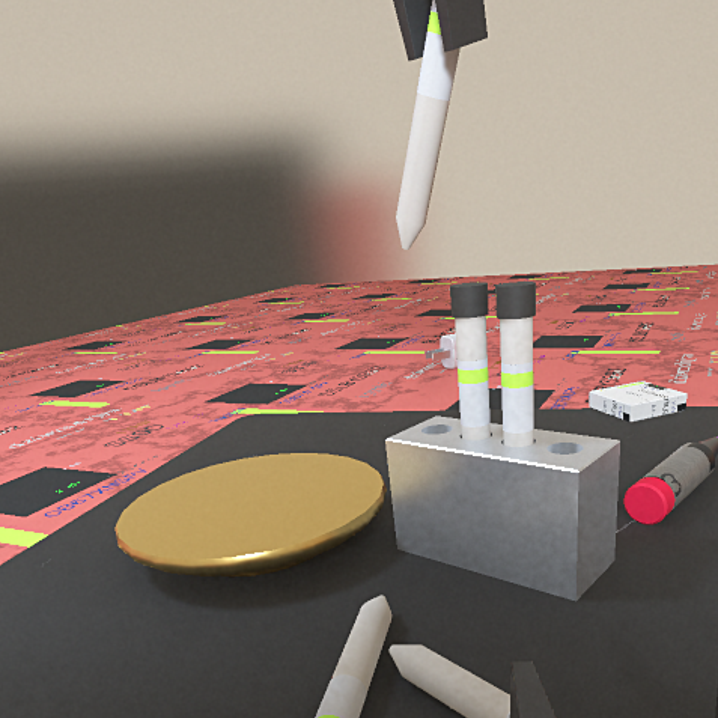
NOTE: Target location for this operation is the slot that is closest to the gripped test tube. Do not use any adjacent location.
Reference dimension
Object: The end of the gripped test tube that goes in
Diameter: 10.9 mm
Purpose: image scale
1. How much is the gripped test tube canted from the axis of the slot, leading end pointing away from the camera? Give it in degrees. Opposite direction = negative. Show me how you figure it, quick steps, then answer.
If it were straight, the gripped test tube would be seen about 88° from end-on
It's seen about 75° from end-on
Its top leans 88 - 75 = 13° closer to the camera, so its leading end points farther from the camera
Answer: 13

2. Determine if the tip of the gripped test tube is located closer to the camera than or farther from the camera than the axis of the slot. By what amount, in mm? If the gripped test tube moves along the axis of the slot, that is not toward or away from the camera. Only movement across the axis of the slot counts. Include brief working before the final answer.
Leading end at [405, 248], slot at [437, 429]
Gap along the axis ≈ 66.4 mm
Pushed straight in, it lands at [420, 422]
Its miss has a component of 8.5 px farther from the camera
Scale that way ≈ 0.72 px/mm
Offset = 8.5 / 0.72 = 11.8 mm
Answer: 11.8 mm farther

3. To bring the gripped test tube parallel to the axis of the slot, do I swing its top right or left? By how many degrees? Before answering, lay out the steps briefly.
Leading end at [405, 248]
50 mm back along its center line: [434, 89]
If it were straight, that would be at [391, 87]
The difference has a component of 42.2 px right
At about 3.04 px/mm, that's 42.2 / 3.04 = 13.9 mm
Its top leans asin(13.9 / 50) = 16° that way, so its leading end points left
Answer: 16 degrees left
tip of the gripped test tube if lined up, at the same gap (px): [423, 248]
